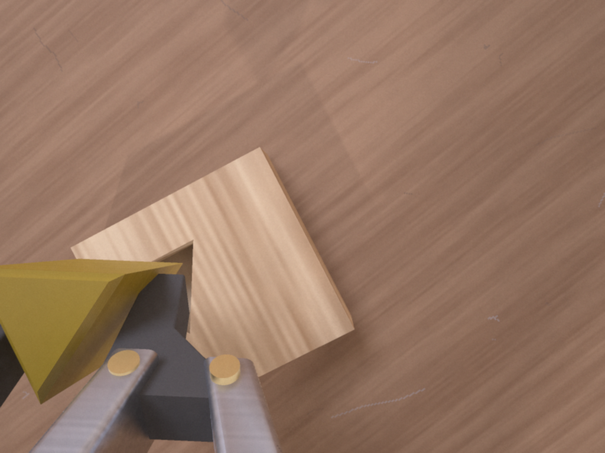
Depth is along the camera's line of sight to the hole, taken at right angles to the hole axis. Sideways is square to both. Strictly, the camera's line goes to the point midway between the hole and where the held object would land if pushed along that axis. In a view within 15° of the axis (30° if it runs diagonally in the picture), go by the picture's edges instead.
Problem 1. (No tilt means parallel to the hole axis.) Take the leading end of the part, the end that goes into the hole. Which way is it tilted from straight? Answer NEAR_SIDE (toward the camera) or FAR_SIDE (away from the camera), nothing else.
FAR_SIDE
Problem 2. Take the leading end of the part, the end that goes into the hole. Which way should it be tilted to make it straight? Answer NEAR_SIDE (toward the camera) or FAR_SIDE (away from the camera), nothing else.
NEAR_SIDE
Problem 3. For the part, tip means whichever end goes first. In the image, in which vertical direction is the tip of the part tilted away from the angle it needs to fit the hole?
Down
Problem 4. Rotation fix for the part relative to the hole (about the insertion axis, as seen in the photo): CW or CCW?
CCW
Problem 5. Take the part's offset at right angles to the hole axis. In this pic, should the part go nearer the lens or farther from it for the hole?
Farther
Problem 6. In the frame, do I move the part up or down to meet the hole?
down
